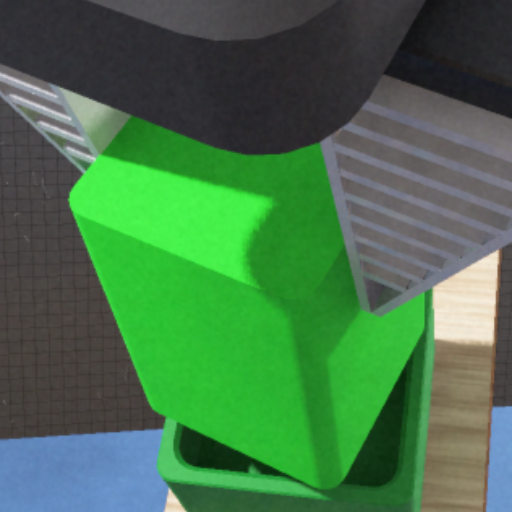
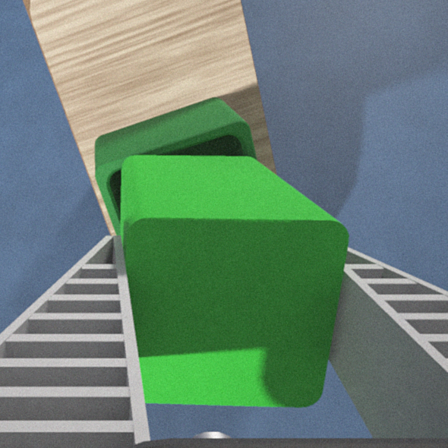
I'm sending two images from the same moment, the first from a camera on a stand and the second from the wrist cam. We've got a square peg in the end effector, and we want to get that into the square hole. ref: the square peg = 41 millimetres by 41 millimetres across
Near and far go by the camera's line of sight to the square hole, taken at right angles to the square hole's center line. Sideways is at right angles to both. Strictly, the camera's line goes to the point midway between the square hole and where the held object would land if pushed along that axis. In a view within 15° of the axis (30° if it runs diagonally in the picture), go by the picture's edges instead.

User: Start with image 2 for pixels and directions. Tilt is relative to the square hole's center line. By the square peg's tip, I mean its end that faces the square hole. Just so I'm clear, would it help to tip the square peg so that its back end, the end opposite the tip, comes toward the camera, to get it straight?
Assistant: No

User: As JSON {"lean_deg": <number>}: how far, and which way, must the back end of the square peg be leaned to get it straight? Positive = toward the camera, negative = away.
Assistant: {"lean_deg": -7}

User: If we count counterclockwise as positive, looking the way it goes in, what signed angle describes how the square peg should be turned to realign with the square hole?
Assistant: 19°

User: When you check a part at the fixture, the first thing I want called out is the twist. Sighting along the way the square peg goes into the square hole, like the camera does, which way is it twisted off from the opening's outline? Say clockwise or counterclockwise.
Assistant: clockwise
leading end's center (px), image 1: (288, 359)
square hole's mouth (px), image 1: (298, 369)
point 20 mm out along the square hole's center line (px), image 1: (286, 327)
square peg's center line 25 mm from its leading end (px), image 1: (274, 286)
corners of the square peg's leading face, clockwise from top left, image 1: (248, 242), (431, 314), (334, 496), (140, 404)
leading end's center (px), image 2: (186, 221)
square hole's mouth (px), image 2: (188, 213)
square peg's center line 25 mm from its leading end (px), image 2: (199, 250)
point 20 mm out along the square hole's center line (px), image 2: (200, 242)
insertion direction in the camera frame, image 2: [0.01, -0.43, 0.90]
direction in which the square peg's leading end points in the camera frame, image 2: [0.04, -0.31, 0.95]
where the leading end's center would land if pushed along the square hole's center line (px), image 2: (184, 214)
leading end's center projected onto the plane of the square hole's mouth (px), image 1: (291, 369)

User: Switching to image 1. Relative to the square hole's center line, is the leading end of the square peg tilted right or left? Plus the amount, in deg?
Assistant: 3° left

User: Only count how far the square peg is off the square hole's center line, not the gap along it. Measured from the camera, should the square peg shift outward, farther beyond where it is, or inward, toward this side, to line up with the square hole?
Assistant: Inward

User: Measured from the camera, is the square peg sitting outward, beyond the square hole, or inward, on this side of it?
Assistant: Outward
